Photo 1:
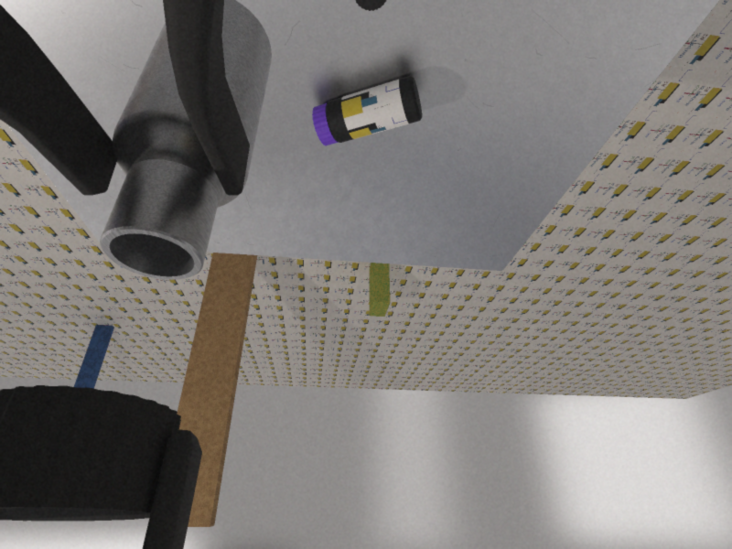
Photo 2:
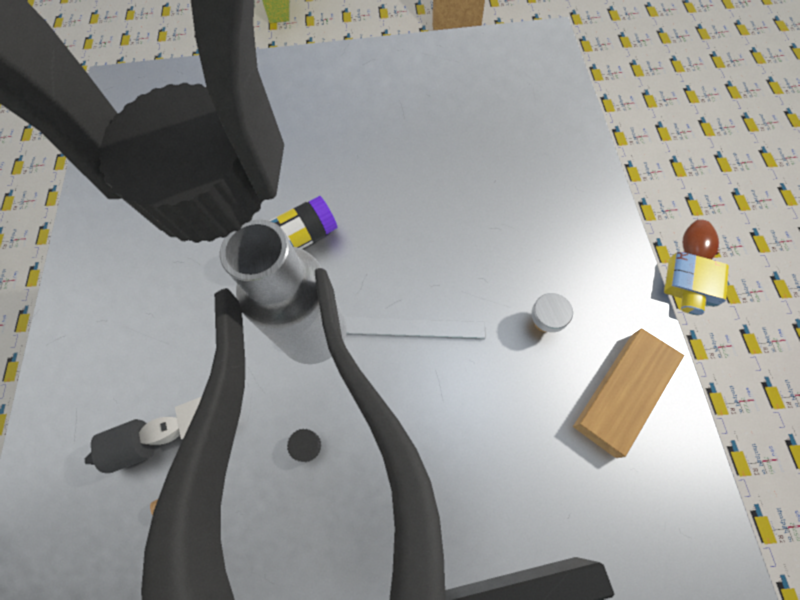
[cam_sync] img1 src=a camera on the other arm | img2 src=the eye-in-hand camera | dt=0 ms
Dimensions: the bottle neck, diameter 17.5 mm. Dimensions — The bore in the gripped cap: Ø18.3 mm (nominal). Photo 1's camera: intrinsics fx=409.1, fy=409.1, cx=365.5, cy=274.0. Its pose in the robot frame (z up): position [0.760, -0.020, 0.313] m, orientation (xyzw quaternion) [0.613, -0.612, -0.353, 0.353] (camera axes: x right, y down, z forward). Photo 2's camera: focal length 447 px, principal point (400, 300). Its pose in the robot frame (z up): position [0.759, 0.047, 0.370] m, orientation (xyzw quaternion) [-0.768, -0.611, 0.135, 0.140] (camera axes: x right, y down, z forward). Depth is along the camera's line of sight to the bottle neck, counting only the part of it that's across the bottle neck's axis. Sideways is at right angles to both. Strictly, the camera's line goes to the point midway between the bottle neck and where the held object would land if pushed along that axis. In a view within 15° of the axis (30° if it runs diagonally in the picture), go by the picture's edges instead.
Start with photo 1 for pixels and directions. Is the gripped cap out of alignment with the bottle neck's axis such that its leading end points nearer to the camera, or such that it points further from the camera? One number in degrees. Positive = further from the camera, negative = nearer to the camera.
3
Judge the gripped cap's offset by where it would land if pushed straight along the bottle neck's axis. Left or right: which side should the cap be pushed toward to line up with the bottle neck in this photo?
right
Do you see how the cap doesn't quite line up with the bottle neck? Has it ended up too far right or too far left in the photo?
It's ended up too far left.
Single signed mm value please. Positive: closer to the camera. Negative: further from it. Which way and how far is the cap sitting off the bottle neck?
1
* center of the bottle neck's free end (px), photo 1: (153, 256)
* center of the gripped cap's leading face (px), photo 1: (92, 412)
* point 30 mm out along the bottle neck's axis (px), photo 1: (98, 426)
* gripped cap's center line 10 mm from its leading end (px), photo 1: (66, 489)
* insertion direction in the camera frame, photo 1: [0.00, -0.86, 0.52]
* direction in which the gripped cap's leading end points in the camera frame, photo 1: [-0.03, -0.83, 0.56]
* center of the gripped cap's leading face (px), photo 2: (207, 185)
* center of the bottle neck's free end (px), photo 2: (253, 248)
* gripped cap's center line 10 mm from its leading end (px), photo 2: (180, 152)
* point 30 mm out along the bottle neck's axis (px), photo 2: (200, 174)
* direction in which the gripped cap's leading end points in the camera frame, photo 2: [0.05, 0.31, 0.95]
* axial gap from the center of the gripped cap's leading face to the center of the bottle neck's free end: 28 mm
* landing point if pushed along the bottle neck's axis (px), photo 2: (256, 253)
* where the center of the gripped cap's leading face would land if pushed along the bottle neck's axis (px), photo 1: (146, 252)
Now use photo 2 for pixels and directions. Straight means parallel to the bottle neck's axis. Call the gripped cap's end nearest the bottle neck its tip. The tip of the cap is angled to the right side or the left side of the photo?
It is angled to the right side.
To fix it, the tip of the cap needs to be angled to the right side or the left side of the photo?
It needs to be angled to the left side.
